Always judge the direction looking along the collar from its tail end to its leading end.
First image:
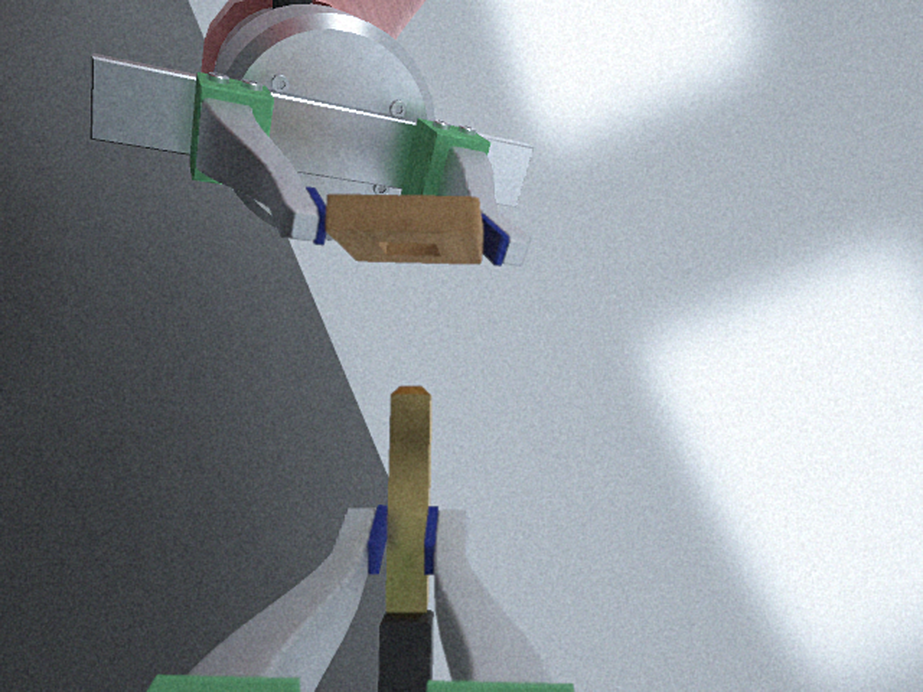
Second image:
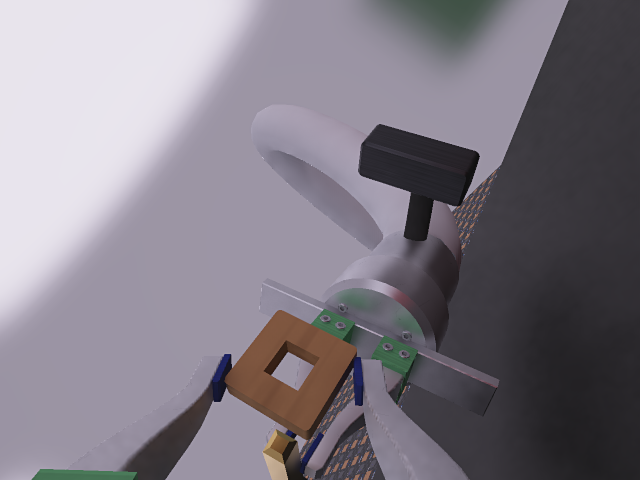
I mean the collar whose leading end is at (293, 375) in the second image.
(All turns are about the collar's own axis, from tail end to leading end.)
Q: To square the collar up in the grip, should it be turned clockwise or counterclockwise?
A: counterclockwise
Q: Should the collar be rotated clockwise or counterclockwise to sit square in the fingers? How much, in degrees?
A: 29 degrees counterclockwise
